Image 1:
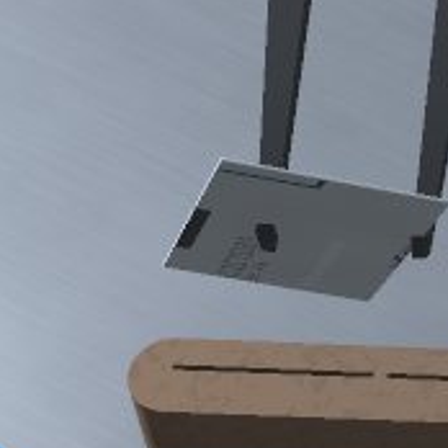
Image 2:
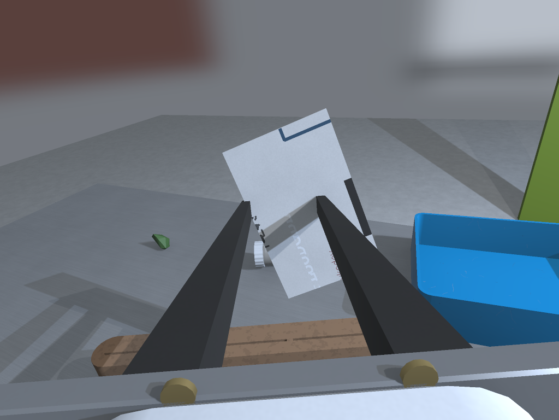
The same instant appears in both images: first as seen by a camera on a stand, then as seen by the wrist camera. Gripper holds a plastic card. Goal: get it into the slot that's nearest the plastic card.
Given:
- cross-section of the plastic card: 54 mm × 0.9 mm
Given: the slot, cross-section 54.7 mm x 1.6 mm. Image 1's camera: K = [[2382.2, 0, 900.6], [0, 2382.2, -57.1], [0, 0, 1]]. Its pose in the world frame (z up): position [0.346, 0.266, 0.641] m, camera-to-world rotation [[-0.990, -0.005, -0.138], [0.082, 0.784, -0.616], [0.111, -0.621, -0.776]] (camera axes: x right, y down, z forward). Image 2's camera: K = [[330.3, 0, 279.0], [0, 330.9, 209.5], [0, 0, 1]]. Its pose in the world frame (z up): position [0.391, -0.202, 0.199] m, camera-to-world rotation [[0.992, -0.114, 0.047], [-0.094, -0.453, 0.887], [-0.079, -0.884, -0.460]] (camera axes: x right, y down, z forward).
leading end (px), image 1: (267, 283)
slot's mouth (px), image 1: (273, 371)
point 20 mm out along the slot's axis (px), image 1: (266, 335)
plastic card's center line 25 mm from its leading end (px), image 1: (286, 255)
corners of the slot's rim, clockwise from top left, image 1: (176, 364), (371, 372), (370, 377), (175, 369)
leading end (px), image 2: (334, 281)
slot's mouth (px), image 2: (337, 336)
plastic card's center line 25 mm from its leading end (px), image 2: (318, 241)
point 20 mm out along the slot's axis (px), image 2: (337, 311)
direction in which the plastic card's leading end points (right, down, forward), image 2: [0.38, 0.89, 0.24]
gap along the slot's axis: 44.1 mm
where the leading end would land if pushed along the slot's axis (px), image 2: (335, 339)
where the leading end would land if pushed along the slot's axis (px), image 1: (282, 364)
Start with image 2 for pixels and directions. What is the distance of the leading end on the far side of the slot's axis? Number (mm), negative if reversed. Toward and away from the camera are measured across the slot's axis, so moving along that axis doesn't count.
-2.6
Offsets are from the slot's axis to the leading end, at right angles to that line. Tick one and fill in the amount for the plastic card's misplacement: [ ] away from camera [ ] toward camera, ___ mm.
Toward camera, 2.6 mm
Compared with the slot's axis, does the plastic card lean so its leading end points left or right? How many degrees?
20 degrees right
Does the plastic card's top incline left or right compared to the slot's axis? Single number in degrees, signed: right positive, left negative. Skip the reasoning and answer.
-20
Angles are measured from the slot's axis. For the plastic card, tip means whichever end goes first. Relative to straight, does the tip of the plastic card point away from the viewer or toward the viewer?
toward
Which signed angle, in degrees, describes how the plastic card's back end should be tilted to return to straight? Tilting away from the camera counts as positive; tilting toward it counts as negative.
-9°
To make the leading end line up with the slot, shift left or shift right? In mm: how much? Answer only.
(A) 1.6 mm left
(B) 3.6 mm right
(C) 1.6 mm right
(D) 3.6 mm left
C
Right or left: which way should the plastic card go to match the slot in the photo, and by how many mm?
Right, 1.6 mm
